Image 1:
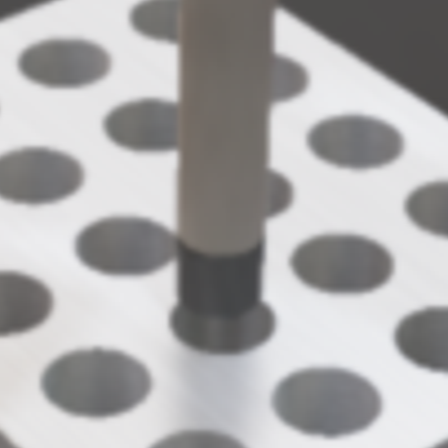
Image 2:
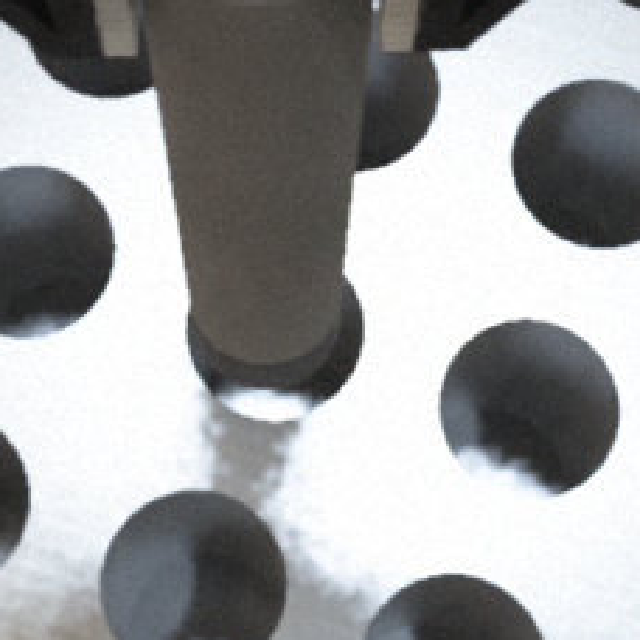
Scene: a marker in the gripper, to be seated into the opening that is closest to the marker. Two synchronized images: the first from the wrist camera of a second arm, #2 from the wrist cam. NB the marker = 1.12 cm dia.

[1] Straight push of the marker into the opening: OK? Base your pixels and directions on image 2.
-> Yes. It's lined up and straight, so push it straight in.
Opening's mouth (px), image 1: x=222, y=321
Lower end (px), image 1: x=218, y=297
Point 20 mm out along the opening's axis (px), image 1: x=227, y=189
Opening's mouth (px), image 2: x=275, y=328
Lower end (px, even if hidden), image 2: x=265, y=318
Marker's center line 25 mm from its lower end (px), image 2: x=263, y=237
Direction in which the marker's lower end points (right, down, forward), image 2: [0.01, 0.33, 0.95]
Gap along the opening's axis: 3 mm
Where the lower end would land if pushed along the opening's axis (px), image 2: x=266, y=328
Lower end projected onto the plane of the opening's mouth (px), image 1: x=218, y=319

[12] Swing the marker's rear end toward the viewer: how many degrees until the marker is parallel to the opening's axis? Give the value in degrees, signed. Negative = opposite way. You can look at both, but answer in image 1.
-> 0
